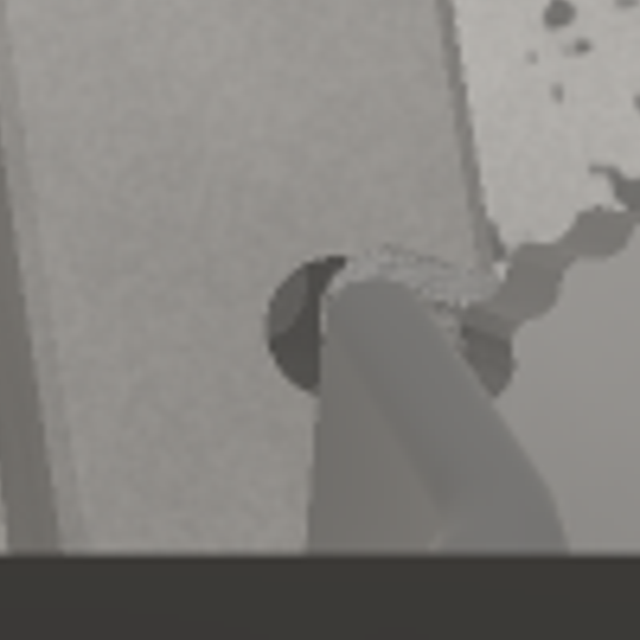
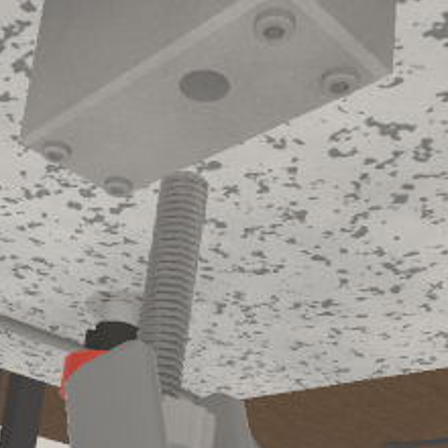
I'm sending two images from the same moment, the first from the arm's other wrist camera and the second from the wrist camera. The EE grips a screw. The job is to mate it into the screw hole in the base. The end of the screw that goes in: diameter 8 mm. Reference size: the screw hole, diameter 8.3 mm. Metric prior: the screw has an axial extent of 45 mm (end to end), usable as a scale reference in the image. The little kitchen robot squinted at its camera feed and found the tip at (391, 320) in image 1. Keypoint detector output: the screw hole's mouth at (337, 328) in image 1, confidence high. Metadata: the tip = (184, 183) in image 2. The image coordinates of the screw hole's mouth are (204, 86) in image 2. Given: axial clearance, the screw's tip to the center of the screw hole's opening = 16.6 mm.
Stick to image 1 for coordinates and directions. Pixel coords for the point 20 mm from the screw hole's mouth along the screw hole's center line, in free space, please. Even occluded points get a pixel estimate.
(426, 372)
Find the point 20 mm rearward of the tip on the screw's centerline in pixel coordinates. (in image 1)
(516, 371)
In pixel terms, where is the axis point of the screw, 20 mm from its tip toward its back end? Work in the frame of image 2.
(168, 296)
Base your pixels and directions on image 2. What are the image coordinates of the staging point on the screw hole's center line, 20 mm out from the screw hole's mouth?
(191, 196)
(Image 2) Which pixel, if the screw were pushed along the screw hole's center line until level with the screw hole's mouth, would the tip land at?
(195, 94)
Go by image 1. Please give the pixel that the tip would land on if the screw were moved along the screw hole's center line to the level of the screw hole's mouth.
(320, 288)
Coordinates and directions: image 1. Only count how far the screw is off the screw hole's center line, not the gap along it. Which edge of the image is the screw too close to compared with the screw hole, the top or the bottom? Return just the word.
top
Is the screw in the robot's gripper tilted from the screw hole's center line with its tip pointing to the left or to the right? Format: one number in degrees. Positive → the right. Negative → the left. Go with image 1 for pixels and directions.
-3
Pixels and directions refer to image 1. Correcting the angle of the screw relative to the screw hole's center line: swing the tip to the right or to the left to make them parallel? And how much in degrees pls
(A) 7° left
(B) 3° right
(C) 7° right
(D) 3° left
B
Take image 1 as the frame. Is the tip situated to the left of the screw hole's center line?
yes
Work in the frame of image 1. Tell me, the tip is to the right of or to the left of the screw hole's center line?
left
